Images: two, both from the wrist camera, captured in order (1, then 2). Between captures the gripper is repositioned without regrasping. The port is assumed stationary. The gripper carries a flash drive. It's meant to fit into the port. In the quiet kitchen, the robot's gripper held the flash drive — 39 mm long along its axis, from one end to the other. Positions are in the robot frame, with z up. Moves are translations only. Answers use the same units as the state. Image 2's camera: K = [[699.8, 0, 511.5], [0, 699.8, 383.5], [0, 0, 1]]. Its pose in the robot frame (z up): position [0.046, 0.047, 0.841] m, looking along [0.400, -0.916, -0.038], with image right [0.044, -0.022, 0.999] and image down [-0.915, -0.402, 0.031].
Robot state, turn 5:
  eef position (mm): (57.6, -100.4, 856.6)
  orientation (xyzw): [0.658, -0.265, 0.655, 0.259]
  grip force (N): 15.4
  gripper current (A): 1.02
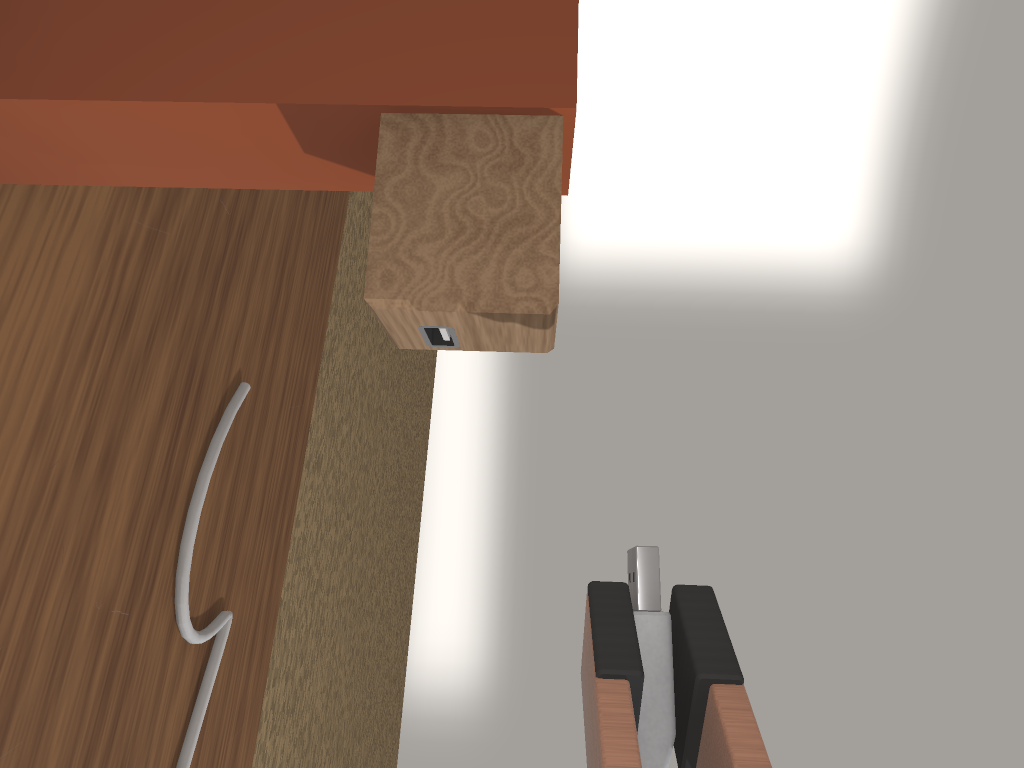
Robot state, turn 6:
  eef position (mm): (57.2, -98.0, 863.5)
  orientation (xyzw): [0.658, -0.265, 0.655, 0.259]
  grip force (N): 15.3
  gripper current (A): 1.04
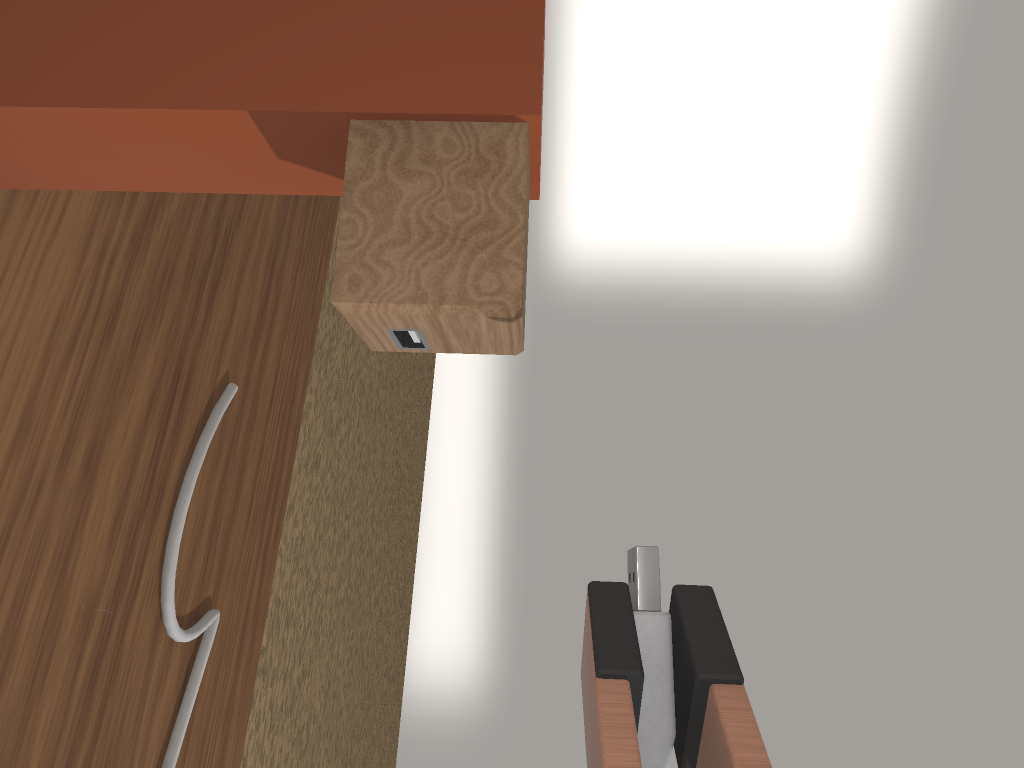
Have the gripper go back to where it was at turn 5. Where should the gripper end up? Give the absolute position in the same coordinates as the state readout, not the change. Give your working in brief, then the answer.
Now at (57.2, -98.0, 863.5)
Move by (0.4, -2.4, -6.9)
x: 57.2 + 0.4 = 57.6
y: -98.0 - 2.4 = -100.4
z: 863.5 - 6.9 = 856.6
So: (57.6, -100.4, 856.6)
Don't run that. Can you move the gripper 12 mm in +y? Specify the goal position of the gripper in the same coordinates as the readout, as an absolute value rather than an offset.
(57.2, -86.0, 863.5)
